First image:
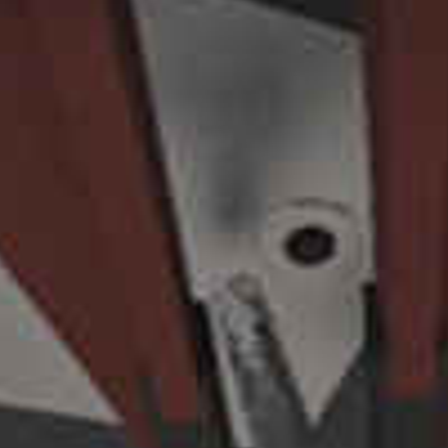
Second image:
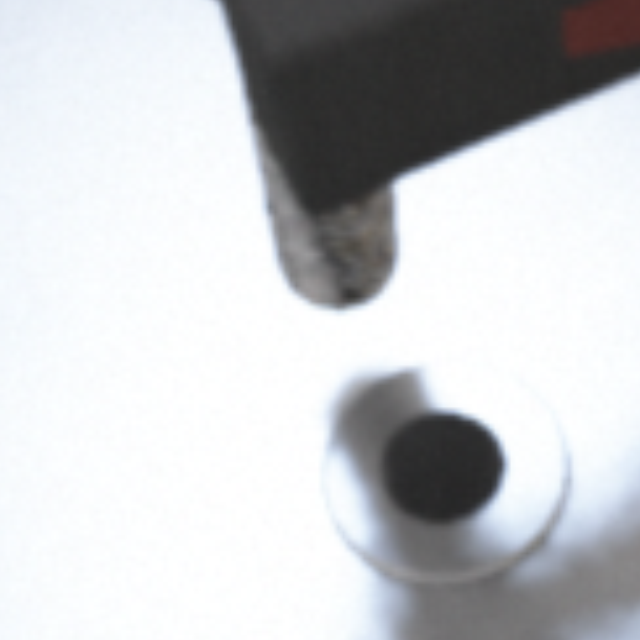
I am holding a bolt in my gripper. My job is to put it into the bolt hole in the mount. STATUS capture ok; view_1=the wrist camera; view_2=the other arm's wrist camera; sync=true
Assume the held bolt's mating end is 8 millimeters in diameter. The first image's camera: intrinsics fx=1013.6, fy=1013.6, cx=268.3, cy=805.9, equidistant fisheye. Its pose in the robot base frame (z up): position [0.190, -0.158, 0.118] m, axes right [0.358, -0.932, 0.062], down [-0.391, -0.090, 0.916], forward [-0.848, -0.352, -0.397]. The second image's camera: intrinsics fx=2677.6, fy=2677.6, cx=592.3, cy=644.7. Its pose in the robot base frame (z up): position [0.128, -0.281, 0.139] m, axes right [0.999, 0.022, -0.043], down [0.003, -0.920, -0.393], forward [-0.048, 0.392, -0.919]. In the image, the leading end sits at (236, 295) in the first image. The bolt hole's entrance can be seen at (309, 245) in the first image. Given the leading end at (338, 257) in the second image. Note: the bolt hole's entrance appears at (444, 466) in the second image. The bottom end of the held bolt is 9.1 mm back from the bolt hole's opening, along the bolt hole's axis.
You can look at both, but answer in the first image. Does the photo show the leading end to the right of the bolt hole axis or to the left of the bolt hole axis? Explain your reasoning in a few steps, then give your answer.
Leading end at (236, 295), bolt hole at (309, 245)
Gap along the axis ≈ 9.1 mm
Pushed straight in, it lands at (234, 259)
Its miss has a component of 76.6 px to the left
Scale that way ≈ 6.66 px/mm
Offset = 76.6 / 6.66 = 11.5 mm
Answer: left
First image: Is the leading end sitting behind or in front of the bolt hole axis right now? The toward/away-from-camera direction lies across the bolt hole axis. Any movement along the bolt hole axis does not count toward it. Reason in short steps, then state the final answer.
The first image: leading end at (236, 295), bolt hole at (309, 245)
The second image: leading end at (338, 257), bolt hole at (444, 466)
Let g be the gap along the axis, d the offset away from the first image's camera, and s the offset to the right in the first image
s ≈ -11.5 mm
In the first image it looks 5.7 mm out along the axis: 0.58 g + 0.81 d + 0.05 s = 5.7
In the second image it looks -3.8 mm across the axis (right is positive): -0.97 d + 0.23 s = -3.8
Solving: g = 9.2 mm, d = 1.2 mm
Answer: behind
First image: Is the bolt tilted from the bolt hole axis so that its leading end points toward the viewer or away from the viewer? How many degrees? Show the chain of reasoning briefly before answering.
Leading end at (236, 295)
30 mm back along its center line: (280, 429)
If it were straight, that would be at (246, 437)
The difference has a component of 2.5 px toward the viewer
At about 5.44 px/mm, that's 2.5 / 5.44 = 0.5 mm
Its back end leans asin(0.5 / 30) = 1° that way, so its leading end points away from the viewer
Answer: away, 1 degree
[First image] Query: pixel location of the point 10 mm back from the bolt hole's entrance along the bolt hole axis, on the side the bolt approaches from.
(316, 284)
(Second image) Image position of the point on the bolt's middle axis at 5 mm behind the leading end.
(333, 222)
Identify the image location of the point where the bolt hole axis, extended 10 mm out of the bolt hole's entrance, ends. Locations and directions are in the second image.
(428, 390)
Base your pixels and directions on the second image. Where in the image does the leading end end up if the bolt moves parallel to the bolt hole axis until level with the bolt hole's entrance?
(356, 331)
